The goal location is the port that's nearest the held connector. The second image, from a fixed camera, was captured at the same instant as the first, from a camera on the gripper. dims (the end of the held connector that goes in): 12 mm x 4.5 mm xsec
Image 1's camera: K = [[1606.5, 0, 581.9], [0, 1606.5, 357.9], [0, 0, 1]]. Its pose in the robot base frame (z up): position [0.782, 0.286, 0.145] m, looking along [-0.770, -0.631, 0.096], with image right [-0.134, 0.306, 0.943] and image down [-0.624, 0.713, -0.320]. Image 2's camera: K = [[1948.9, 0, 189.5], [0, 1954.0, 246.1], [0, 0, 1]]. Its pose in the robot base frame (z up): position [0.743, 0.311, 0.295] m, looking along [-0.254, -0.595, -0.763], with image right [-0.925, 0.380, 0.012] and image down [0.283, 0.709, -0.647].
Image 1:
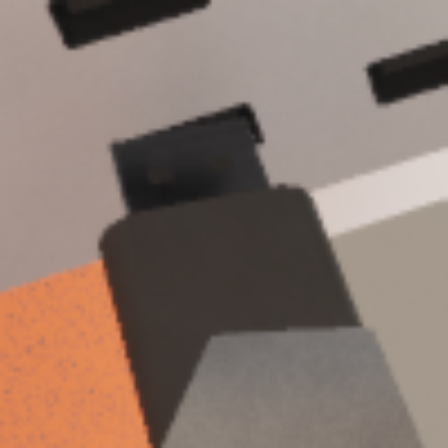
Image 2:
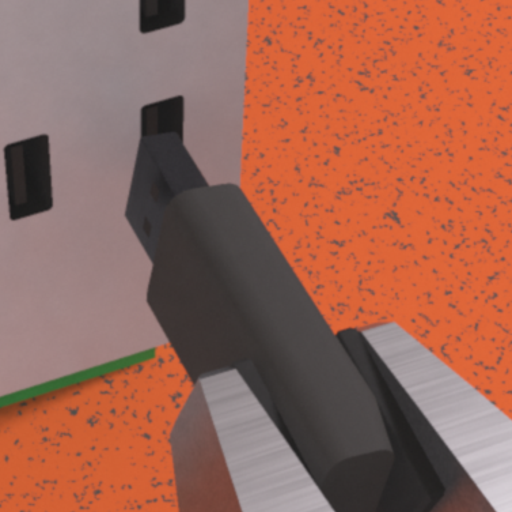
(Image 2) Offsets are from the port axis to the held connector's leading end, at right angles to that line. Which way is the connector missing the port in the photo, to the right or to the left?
It's missing it to the left.

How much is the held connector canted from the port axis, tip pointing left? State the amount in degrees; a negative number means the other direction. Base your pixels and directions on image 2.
2

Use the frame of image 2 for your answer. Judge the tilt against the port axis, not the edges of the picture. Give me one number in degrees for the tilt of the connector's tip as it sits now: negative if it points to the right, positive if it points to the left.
+2°

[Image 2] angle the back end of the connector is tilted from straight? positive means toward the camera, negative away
+2°

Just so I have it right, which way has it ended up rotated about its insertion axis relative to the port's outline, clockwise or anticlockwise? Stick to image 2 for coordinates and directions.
Clockwise

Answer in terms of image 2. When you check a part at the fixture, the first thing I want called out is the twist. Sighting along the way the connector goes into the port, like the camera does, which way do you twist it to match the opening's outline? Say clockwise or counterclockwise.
counterclockwise
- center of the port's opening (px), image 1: (191, 143)
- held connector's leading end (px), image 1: (180, 147)
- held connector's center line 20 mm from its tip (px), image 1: (231, 302)
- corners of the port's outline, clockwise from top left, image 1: (113, 144), (249, 101), (266, 143), (133, 185)
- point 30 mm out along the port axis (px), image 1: (248, 378)
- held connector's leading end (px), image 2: (149, 173)
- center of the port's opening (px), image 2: (162, 139)
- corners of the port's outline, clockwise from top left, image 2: (140, 106), (184, 93), (183, 170), (141, 183)
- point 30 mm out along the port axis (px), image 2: (267, 331)
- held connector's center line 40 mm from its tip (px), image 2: (303, 430)
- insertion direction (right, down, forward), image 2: [-0.38, -0.71, 0.59]
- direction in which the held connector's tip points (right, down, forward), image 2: [-0.40, -0.67, 0.63]
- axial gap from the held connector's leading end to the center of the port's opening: 3.9 mm
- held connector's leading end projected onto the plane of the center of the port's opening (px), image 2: (136, 149)
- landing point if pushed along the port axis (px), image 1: (174, 120)

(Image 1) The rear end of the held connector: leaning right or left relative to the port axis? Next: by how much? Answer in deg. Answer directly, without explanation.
right, 3 degrees

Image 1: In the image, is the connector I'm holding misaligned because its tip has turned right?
No
